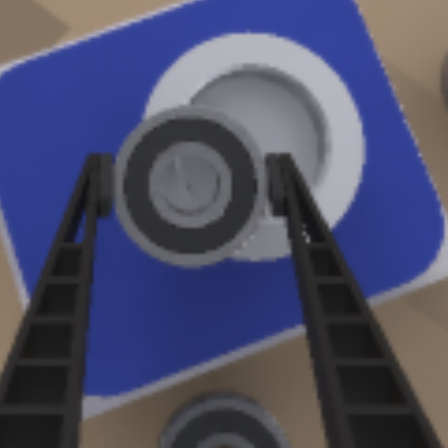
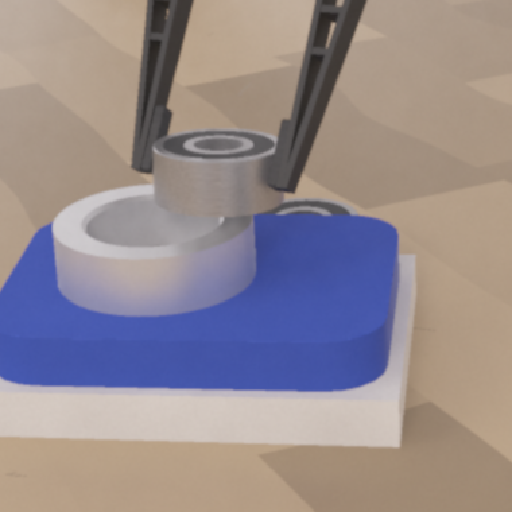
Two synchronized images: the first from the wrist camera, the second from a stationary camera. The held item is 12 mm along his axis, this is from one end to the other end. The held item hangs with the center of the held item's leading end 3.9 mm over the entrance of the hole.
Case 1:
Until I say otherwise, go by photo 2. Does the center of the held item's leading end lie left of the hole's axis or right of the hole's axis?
right
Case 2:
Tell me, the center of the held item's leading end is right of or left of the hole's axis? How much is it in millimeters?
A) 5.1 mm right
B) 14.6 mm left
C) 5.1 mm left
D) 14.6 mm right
D
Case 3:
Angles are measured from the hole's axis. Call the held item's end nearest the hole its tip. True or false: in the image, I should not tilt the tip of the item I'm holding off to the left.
True
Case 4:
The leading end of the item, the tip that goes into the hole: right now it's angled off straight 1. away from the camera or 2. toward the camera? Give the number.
2
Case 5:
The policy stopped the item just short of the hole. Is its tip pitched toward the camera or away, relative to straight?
Its tip is pitched toward the camera.
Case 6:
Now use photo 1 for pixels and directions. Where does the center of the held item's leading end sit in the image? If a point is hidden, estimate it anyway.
(188, 181)
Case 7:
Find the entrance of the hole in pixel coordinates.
(252, 143)
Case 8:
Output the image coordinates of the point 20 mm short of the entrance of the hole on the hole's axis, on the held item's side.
(261, 134)
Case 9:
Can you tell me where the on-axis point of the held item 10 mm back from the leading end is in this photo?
(190, 184)
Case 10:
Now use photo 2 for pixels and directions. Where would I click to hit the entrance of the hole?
(152, 219)
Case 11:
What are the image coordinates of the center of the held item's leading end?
(218, 198)
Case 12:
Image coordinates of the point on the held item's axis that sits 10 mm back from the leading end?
(218, 153)
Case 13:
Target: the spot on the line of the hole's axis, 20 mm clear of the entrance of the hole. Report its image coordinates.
(146, 132)
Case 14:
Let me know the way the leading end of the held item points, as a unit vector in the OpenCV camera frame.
[0.03, 0.95, 0.32]
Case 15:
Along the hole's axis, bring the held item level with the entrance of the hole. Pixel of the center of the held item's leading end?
(219, 214)
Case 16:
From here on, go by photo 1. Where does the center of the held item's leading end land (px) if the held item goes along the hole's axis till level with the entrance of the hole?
(188, 182)
